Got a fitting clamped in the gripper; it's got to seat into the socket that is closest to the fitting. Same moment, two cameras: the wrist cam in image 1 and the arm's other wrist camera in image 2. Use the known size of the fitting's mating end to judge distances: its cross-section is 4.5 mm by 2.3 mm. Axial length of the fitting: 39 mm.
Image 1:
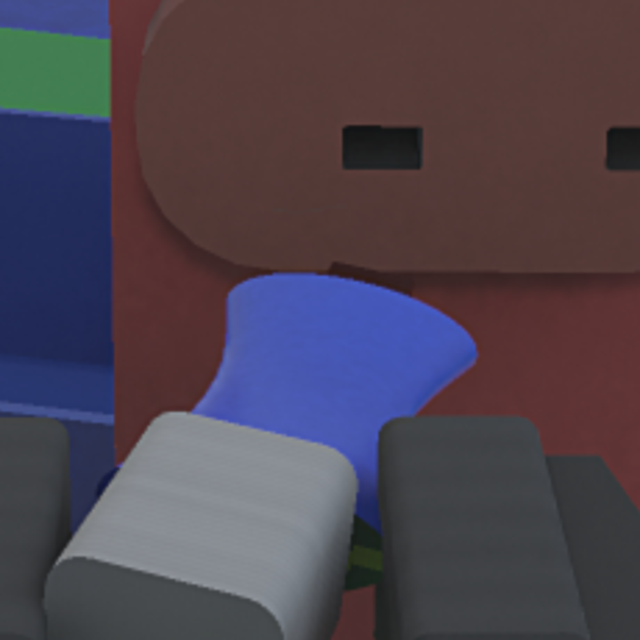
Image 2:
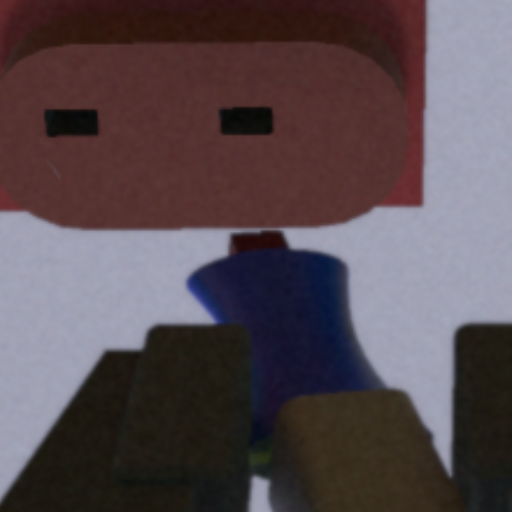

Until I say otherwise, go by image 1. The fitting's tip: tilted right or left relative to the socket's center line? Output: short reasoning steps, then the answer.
Tip at (371, 288)
30 mm back along its center line: (218, 569)
If it were straight, that would be at (405, 579)
The difference has a component of 184.4 px left
At about 24.14 px/mm, that's 184.4 / 24.14 = 7.6 mm
Its back end leans asin(7.6 / 30) = 15° that way, so its tip points right
Answer: right
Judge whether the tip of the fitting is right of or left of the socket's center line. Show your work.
Tip at (371, 288), socket at (382, 148)
Gap along the axis ≈ 21.7 mm
Pushed straight in, it lands at (355, 152)
Its miss has a component of 27.2 px left
Scale that way ≈ 15.72 px/mm
Offset = 27.2 / 15.72 = 1.7 mm
Answer: left
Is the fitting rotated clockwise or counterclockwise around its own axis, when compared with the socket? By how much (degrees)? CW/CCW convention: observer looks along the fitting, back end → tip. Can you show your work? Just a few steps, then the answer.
Across its tip, its midline runs from (331, 279) to (412, 297)
Matched to the socket, that would run from (330, 284) to (412, 293)
So it's rolled about 6° clockwise
Answer: clockwise, 6 degrees
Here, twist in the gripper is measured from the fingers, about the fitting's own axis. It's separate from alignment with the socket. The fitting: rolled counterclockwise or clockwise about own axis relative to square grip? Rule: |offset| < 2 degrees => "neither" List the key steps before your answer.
Across its tip, its midline runs from (331, 279) to (412, 297)
Square in the fingers, that would run from (330, 284) to (412, 293)
So it's rolled about 6° clockwise
Answer: clockwise
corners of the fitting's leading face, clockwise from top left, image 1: (333, 260), (414, 277), (409, 317), (328, 299)
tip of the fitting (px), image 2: (254, 242)
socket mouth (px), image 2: (246, 121)
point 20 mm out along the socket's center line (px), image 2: (235, 234)
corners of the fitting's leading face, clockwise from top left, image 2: (228, 232), (282, 229), (279, 253), (226, 256)
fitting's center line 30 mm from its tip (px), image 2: (355, 487)
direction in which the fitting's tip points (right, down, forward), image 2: [-0.28, -0.36, 0.89]
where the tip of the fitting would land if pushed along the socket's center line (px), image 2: (263, 118)
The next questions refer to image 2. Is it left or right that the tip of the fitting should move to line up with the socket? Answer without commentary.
left
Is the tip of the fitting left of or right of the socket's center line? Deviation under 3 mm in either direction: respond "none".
none
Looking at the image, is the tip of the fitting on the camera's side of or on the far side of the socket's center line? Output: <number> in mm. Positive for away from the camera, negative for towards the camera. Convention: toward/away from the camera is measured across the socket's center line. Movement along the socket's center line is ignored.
-0.5
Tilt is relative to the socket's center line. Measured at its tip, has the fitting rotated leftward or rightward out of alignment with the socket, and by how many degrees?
Leftward, 15°
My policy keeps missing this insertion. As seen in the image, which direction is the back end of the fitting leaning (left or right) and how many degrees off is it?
Right, 15 degrees
